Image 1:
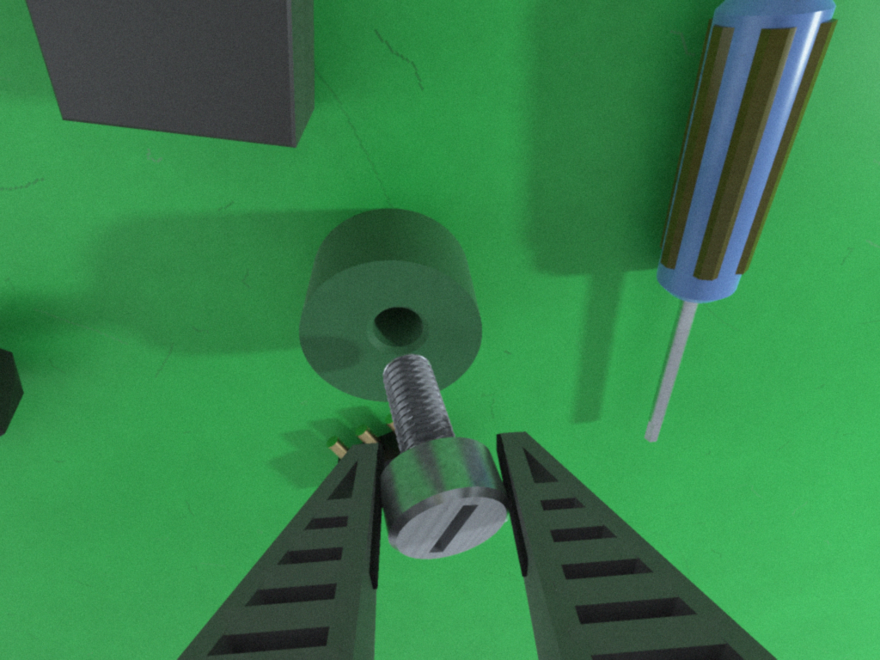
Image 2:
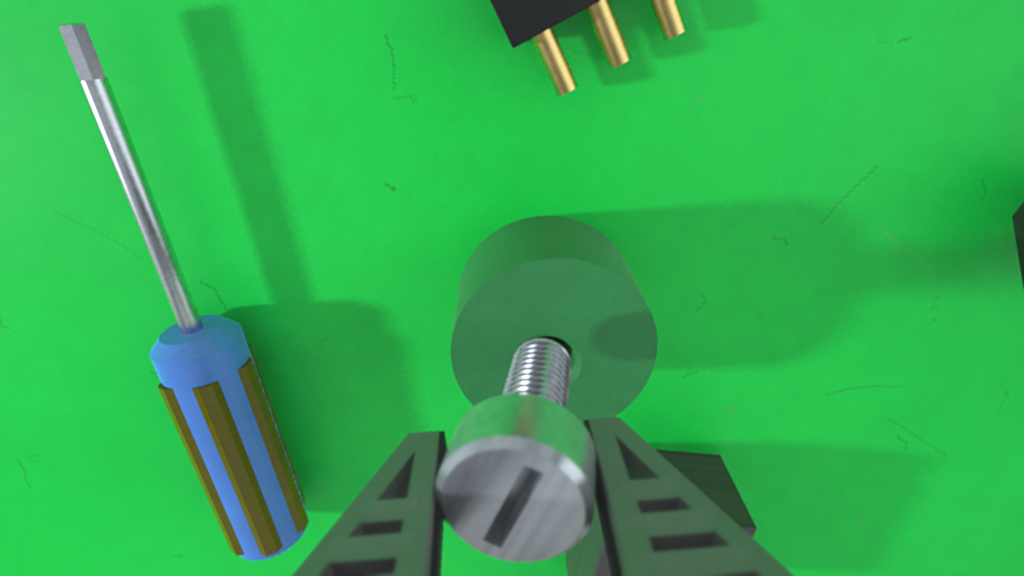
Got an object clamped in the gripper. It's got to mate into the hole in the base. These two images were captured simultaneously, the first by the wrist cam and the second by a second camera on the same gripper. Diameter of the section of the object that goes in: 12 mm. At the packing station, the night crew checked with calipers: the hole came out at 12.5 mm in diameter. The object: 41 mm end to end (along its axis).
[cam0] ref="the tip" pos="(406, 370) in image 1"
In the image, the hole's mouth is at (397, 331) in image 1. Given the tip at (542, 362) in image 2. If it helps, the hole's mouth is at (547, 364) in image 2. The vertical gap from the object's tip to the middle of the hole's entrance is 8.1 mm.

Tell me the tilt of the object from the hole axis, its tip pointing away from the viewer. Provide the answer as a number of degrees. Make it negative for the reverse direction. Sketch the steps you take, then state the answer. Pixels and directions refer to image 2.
Tip at (542, 362)
30 mm back along its center line: (522, 459)
If it were straight, that would be at (556, 466)
The difference has a component of 9.8 px toward the viewer
At about 4.93 px/mm, that's 9.8 / 4.93 = 2.0 mm
Its back end leans asin(2.0 / 30) = 4° that way, so its tip points away from the viewer
So: 4
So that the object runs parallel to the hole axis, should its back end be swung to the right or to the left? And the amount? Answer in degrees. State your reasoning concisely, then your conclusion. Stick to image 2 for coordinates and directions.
Tip at (542, 362)
30 mm back along its center line: (522, 459)
If it were straight, that would be at (556, 466)
The difference has a component of 32.4 px to the left
At about 6.39 px/mm, that's 32.4 / 6.39 = 5.1 mm
Its back end leans asin(5.1 / 30) = 10° that way, so its tip points to the right
So: Right, 10 deg
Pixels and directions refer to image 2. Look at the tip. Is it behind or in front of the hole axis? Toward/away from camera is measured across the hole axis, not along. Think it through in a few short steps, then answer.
Image 2: tip at (542, 362), hole at (547, 364)
Image 1: tip at (406, 370), hole at (397, 331)
Let g be the gap along the axis, d the offset away from image 2's camera, and s the offset to the right in image 2
s ≈ -0.9 mm
In image 2 it looks -0.4 mm out along the axis: 0.55 g + 0.84 d + 0.01 s = -0.4
In image 1 it looks 9.4 mm out along the axis: 0.62 g - 0.77 d + 0.13 s = 9.4
Solving: g = 8.1 mm, d = -5.8 mm
So: In front
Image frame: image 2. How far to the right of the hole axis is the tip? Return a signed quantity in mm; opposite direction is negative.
-0.9
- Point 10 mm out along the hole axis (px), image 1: (398, 358)
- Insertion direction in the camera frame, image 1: [-0.08, -0.62, 0.78]
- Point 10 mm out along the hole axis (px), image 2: (551, 390)
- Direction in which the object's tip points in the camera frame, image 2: [0.15, -0.40, 0.91]
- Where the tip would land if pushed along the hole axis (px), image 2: (539, 341)
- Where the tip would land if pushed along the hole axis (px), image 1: (405, 348)
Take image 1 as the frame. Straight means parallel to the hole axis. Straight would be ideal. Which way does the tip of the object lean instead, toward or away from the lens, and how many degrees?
Toward the lens, 2°
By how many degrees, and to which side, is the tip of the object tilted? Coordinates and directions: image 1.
10° to the left
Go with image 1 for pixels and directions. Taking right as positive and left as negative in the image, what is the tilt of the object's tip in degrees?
-10°
